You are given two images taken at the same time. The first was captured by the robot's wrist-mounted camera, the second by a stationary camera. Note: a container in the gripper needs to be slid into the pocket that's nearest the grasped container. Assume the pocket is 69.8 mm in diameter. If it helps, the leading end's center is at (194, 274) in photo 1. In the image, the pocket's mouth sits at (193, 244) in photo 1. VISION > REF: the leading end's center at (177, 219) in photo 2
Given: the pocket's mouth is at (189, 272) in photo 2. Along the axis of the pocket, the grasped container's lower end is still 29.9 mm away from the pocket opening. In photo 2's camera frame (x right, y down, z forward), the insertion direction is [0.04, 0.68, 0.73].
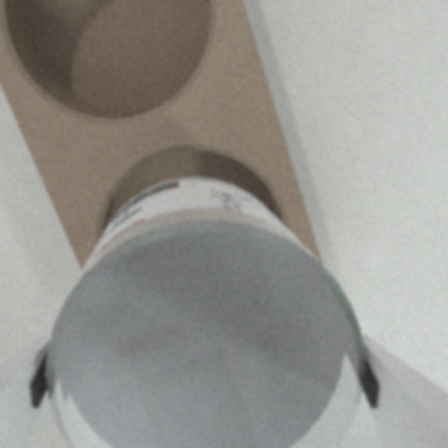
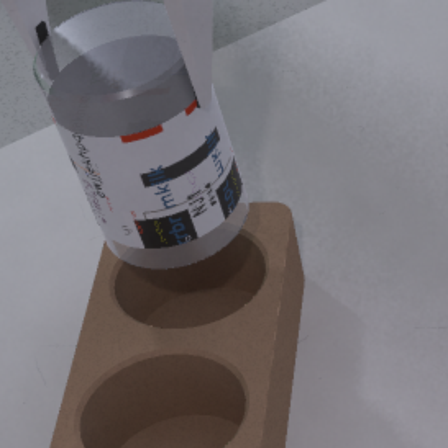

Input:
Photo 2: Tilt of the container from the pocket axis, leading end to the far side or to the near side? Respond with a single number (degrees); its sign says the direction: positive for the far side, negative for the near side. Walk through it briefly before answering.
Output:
Leading end at (177, 219)
50 mm back along its center line: (145, 133)
If it were straight, that would be at (152, 128)
The difference has a component of 2.4 px to the near side
At about 1.39 px/mm, that's 2.4 / 1.39 = 1.7 mm
Its back end leans asin(1.7 / 50) = 2° that way, so its leading end points to the far side
So: 2

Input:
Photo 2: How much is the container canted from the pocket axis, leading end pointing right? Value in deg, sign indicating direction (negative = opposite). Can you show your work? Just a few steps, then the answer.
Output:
Leading end at (177, 219)
50 mm back along its center line: (145, 133)
If it were straight, that would be at (152, 128)
The difference has a component of 8.1 px left
At about 2.42 px/mm, that's 8.1 / 2.42 = 3.3 mm
Its back end leans asin(3.3 / 50) = 4° that way, so its leading end points right
So: 4

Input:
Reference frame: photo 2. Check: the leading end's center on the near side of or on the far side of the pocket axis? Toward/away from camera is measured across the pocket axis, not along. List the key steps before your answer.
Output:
Photo 2: leading end at (177, 219), pocket at (189, 272)
Photo 1: leading end at (194, 274), pocket at (193, 244)
Let g be the gap along the axis, d the offset away from photo 2's camera, and s the offset to the right in photo 2
s ≈ 1.3 mm
In photo 2 it looks 24.2 mm out along the axis: 0.76 g + 0.65 d = 24.2
In photo 1 it looks 0.3 mm across the axis (right is positive): 0.62 d - 0.78 s = 0.3
Solving: g = 30.0 mm, d = 2.1 mm
So: far side
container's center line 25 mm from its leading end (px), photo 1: (196, 293)
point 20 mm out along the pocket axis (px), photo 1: (193, 258)
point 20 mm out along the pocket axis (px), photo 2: (180, 240)
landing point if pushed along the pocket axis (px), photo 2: (191, 269)
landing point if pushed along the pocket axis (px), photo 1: (194, 250)
